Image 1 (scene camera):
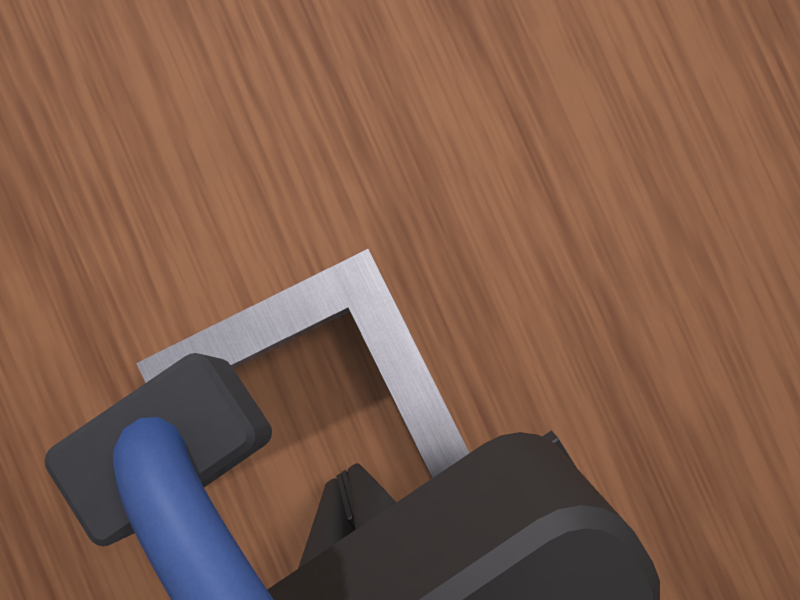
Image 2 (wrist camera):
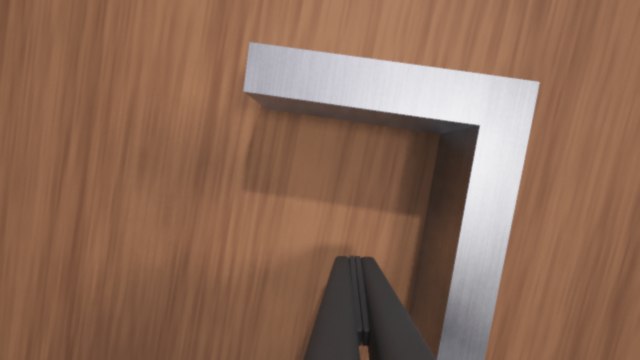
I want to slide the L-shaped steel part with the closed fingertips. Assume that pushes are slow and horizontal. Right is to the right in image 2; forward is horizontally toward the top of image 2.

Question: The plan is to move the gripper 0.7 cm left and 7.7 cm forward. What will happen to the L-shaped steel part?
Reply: It slides, and turns clockwise by about 15° (seen from above).

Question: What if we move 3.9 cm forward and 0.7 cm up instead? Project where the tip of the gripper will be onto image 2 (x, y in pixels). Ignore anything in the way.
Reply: (356, 158)

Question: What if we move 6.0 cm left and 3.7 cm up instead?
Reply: (131, 310)
